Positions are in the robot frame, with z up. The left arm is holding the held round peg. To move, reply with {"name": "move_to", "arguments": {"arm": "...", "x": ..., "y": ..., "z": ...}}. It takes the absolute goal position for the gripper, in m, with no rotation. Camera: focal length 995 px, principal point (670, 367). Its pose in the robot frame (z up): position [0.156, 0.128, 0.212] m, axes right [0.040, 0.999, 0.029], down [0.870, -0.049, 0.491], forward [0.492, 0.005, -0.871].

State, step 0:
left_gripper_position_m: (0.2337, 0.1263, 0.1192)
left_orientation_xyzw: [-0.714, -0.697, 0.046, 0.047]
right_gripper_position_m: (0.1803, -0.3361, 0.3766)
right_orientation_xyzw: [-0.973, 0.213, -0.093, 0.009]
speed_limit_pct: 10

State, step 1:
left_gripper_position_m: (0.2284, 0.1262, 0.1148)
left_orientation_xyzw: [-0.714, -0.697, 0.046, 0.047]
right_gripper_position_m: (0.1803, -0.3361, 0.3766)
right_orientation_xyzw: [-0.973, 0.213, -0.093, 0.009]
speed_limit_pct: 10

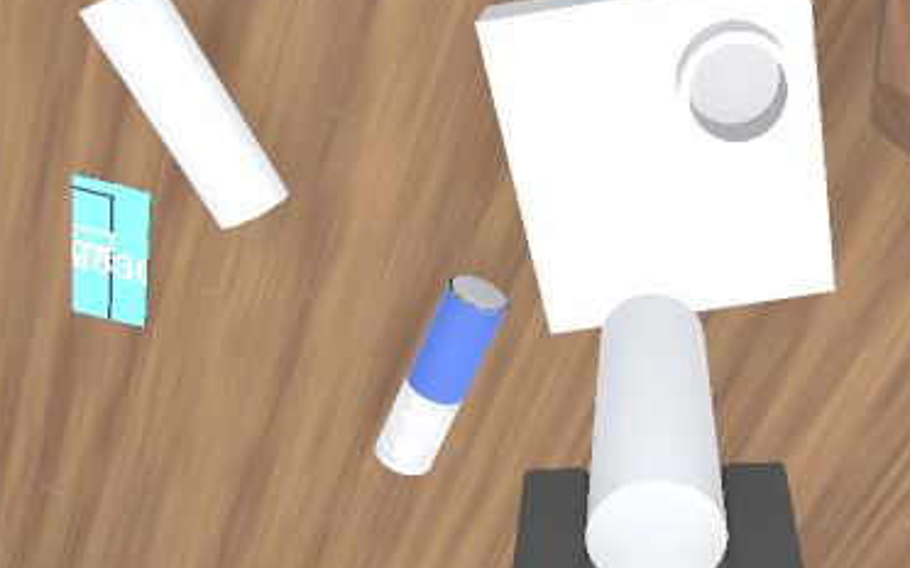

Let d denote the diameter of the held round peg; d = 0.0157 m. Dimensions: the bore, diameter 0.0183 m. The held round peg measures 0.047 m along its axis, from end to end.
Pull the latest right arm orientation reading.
[-0.973, 0.213, -0.093, 0.009]
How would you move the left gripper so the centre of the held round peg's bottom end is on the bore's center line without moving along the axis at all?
{"name": "move_to", "arguments": {"arm": "left", "x": 0.2045, "y": 0.1437, "z": 0.1148}}
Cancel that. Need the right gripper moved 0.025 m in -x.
{"name": "move_to", "arguments": {"arm": "right", "x": 0.1553, "y": -0.3361, "z": 0.3766}}
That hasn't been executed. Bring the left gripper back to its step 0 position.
{"name": "move_to", "arguments": {"arm": "left", "x": 0.2337, "y": 0.1263, "z": 0.1192}}
